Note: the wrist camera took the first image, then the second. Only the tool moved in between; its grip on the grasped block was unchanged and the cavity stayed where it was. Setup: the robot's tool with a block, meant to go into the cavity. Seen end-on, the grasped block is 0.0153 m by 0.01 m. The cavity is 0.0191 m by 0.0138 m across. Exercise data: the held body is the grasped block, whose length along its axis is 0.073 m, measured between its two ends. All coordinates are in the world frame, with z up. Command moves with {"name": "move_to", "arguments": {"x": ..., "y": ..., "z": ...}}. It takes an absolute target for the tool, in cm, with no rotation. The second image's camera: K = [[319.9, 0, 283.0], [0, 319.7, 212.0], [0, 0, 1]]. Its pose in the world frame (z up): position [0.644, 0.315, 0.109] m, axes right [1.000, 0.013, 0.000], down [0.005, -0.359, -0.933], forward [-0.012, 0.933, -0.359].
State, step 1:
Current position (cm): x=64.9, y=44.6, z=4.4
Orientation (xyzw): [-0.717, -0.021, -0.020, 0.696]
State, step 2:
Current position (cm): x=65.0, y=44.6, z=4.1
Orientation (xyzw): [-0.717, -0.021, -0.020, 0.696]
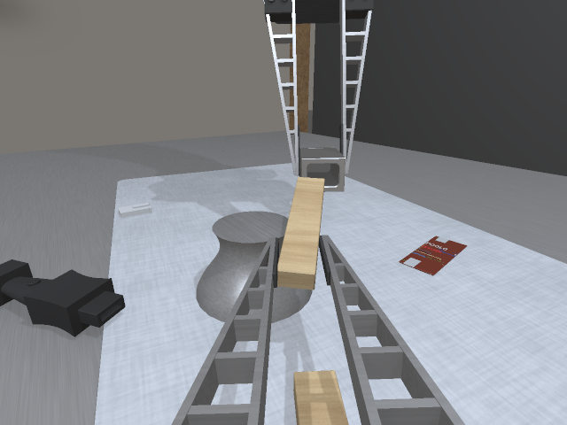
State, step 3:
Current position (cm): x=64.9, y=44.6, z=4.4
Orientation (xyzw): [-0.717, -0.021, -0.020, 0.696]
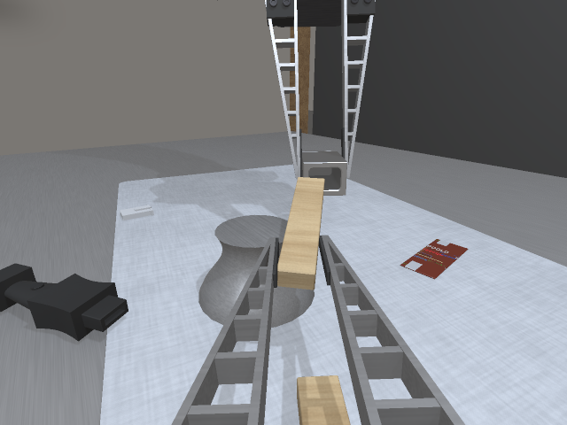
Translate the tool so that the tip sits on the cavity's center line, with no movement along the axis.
{"name": "move_to", "arguments": {"x": 65.8, "y": 44.6, "z": 4.5}}
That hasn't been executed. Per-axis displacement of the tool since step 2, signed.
x=-0.1, y=0.0, z=0.3
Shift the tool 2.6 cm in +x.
{"name": "move_to", "arguments": {"x": 67.5, "y": 44.6, "z": 4.4}}
